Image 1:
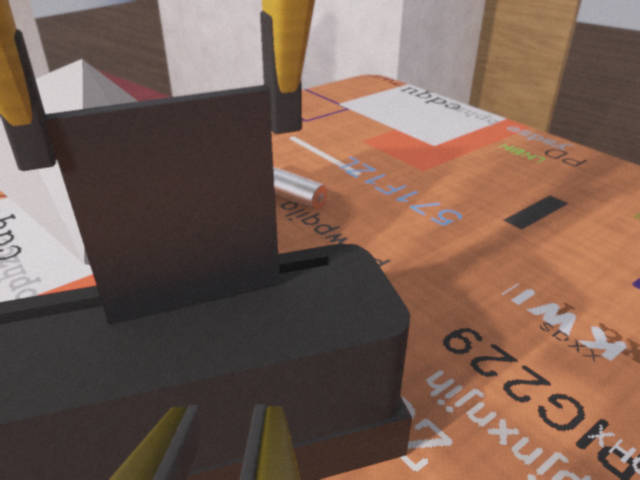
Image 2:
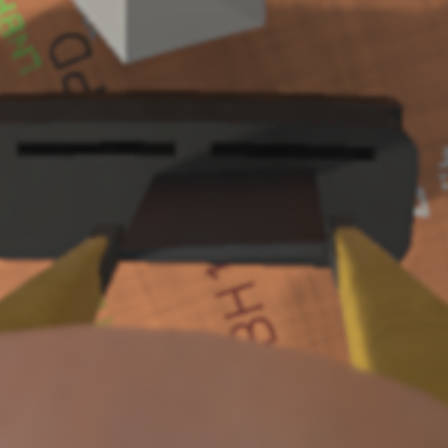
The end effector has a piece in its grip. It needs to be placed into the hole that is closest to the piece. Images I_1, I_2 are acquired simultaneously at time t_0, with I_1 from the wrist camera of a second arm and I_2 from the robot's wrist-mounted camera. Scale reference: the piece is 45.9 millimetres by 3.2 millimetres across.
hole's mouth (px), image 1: [252, 274]
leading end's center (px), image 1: [197, 299]
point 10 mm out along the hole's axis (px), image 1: [250, 245]
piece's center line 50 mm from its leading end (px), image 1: [166, 126]
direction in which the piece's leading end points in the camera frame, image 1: [0.01, 0.81, 0.58]
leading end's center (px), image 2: [234, 175]
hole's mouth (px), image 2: [293, 151]
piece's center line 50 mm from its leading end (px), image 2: [223, 242]
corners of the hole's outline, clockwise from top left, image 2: [209, 141], [376, 146], [375, 161], [209, 156]
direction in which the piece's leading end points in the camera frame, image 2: [0.08, -0.45, 0.89]
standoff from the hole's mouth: 0.5 mm
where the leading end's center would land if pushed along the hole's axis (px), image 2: [234, 175]
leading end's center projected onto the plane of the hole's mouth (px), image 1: [197, 301]
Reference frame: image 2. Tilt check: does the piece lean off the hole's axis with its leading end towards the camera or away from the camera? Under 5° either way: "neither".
neither
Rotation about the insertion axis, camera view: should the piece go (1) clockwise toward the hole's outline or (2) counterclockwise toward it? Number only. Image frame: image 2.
1
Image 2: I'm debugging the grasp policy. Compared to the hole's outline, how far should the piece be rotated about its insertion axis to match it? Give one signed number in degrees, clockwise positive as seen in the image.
4°
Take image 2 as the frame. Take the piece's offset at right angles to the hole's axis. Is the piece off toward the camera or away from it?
away
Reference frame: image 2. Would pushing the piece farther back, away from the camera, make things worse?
Yes
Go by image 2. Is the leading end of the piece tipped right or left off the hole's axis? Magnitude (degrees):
right, 1°
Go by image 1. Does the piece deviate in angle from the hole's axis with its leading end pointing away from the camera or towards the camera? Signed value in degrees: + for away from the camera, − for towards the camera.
1
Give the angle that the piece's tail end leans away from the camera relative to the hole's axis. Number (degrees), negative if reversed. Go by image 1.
-1
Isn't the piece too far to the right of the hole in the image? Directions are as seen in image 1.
No
